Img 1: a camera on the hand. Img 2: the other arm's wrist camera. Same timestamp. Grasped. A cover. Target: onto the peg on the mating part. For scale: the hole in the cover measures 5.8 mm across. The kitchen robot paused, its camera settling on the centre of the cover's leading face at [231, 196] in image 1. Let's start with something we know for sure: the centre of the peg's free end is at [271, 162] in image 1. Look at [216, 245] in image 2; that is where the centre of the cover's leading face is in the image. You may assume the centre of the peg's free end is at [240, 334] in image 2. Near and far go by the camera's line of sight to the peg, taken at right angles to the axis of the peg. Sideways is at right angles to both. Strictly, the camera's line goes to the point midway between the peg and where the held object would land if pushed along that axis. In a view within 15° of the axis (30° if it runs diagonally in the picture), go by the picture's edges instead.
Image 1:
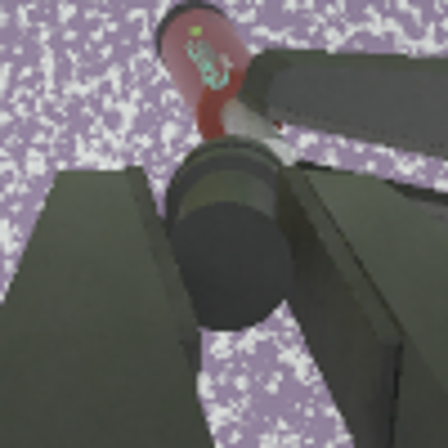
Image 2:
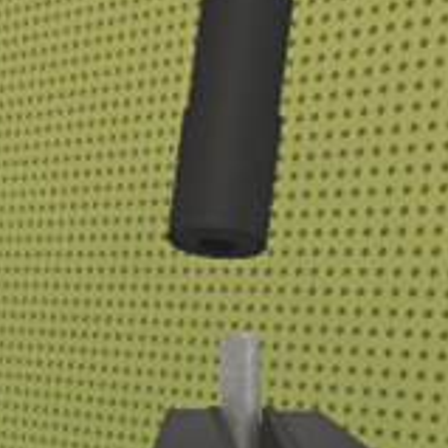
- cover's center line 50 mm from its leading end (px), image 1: [228, 236]
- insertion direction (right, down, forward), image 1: [0.01, -0.32, 0.95]
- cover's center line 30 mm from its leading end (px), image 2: [243, 29]
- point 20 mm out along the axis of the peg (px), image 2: [239, 176]
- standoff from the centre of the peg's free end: 11.9 mm
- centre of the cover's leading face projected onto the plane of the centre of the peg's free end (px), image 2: [216, 335]
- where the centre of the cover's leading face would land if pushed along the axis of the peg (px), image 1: [217, 168]
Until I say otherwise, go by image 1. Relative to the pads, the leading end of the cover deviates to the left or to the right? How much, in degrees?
right, 8.7°
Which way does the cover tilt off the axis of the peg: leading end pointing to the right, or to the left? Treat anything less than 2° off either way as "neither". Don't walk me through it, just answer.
neither
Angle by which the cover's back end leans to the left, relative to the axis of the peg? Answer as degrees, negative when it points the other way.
1.5
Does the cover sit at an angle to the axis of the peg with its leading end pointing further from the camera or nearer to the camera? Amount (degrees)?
further, 14.2°
